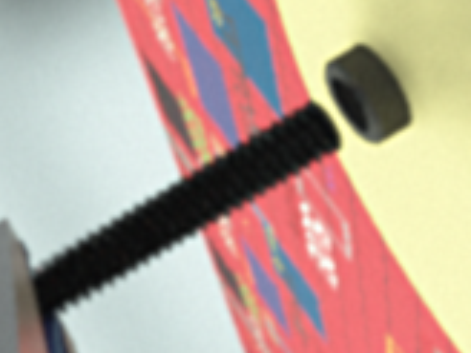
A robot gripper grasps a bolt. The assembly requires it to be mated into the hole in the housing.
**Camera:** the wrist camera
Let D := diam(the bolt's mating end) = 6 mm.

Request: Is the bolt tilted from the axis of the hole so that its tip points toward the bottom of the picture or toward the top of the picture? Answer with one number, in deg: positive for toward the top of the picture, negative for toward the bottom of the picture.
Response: 0.0
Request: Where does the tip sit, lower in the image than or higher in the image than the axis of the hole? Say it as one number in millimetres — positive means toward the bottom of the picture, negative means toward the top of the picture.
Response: +0.5
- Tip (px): [327, 123]
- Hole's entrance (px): [349, 104]
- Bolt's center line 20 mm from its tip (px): [149, 229]
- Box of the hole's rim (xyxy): [330, 76, 369, 133]
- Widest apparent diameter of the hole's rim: 66 px
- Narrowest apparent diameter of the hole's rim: 21 px
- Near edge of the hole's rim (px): [358, 99]
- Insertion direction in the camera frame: [0.86, -0.50, 0.10]
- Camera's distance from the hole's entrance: 14.7 cm
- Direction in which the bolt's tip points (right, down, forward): [0.86, -0.50, 0.10]
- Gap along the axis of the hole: 2.4 mm
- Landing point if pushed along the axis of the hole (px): [348, 111]
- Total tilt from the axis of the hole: 0.0°
